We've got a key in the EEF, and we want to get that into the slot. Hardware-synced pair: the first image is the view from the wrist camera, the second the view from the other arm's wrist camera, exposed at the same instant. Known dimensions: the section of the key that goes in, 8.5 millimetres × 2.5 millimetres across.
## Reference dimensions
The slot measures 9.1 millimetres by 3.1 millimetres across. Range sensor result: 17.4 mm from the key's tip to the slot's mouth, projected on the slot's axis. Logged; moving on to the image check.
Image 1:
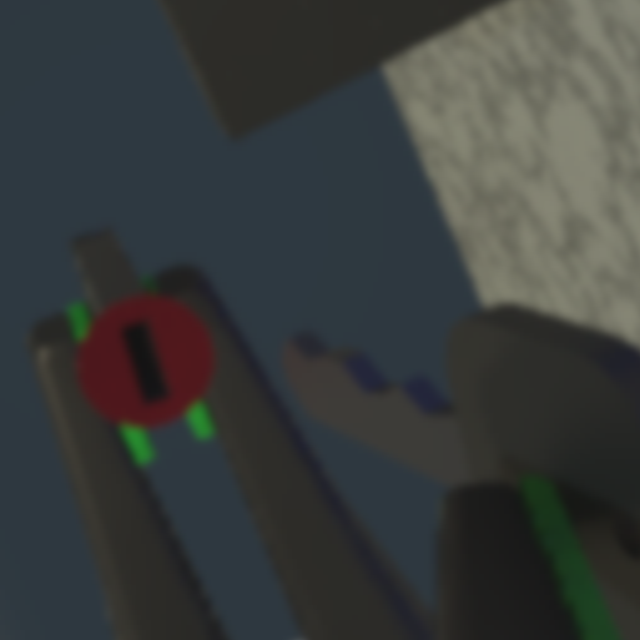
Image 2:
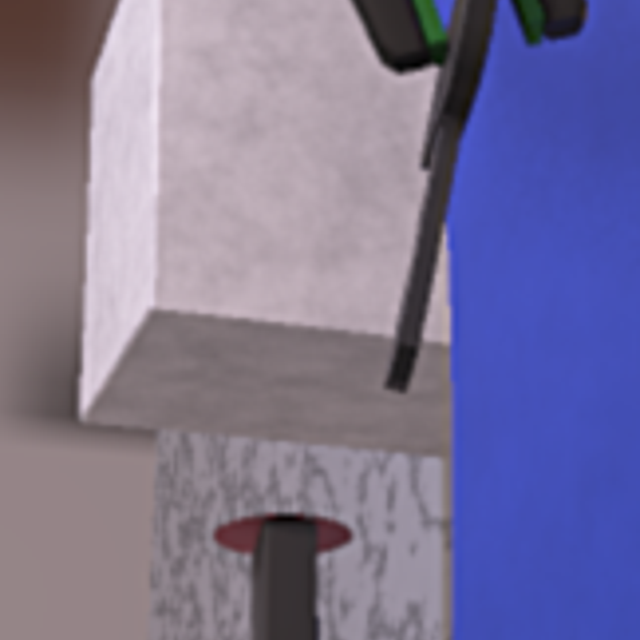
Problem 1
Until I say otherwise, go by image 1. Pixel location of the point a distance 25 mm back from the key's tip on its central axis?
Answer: (429, 425)
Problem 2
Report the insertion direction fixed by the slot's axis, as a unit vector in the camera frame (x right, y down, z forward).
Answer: [-0.14, -0.21, 0.97]
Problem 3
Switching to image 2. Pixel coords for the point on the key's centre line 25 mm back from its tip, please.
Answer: (436, 193)
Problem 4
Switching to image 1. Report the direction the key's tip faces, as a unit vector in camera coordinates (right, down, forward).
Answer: [-0.38, -0.13, 0.91]
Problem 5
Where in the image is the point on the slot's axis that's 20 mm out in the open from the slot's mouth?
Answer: (176, 423)
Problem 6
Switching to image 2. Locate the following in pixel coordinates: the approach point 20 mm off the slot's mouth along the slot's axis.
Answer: (279, 356)
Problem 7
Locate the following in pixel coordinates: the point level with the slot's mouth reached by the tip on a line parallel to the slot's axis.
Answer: (403, 543)
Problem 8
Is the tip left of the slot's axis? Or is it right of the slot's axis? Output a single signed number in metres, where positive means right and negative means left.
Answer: 0.012
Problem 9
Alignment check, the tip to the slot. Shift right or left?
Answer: Left
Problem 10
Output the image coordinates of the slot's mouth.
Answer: (283, 536)
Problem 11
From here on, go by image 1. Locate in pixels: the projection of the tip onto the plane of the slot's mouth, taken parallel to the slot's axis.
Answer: (258, 317)
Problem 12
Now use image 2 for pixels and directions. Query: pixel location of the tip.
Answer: (396, 386)
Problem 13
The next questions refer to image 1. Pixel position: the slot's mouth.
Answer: (145, 362)
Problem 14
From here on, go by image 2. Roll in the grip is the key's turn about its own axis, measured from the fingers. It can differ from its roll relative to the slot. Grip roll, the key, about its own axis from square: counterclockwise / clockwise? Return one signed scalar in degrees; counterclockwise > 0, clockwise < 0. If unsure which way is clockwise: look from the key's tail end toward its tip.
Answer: 16
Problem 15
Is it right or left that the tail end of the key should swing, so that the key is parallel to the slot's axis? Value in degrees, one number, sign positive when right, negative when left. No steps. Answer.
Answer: -14
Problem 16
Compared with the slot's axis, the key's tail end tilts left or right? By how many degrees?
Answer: Right, 14°
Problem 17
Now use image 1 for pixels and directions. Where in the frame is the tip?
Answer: (295, 364)
